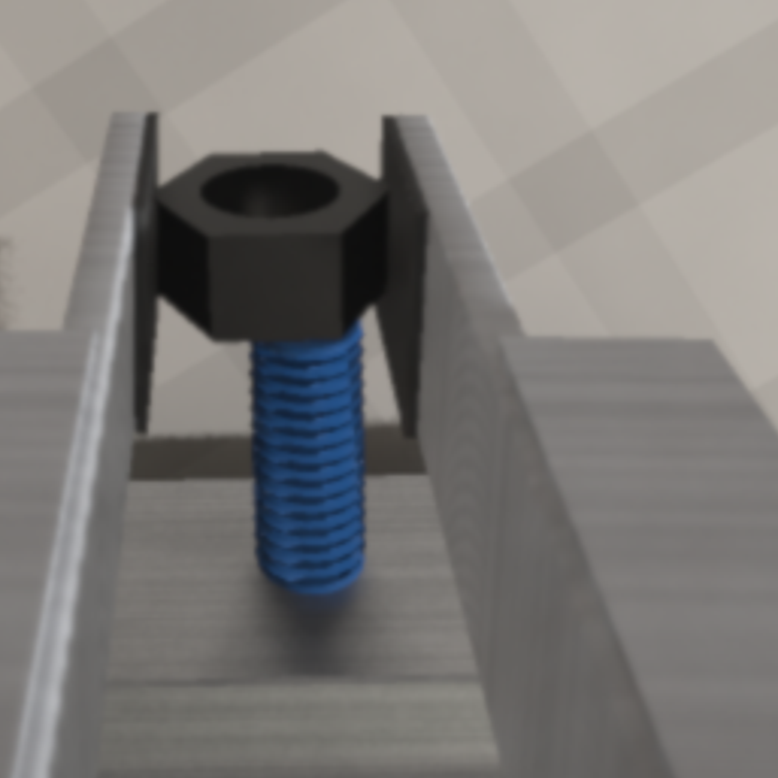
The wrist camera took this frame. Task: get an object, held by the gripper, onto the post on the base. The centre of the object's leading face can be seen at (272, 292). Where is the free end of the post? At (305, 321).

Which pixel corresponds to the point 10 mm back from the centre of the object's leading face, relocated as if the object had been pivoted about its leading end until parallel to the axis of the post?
(269, 192)
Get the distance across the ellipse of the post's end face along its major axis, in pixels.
113 px
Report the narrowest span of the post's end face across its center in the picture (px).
55 px
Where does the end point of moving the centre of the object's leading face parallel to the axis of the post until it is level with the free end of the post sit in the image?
(274, 372)
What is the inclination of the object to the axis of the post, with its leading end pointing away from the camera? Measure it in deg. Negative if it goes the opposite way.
-0.5
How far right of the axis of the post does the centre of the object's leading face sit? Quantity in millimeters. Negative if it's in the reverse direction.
-3
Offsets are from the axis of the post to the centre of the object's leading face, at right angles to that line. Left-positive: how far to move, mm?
-3 mm
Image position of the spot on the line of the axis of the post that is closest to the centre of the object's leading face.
(303, 246)
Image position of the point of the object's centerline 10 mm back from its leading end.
(270, 191)
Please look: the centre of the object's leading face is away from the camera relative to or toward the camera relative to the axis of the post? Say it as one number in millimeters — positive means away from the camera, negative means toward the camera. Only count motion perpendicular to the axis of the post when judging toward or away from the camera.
-10
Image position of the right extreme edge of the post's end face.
(362, 321)
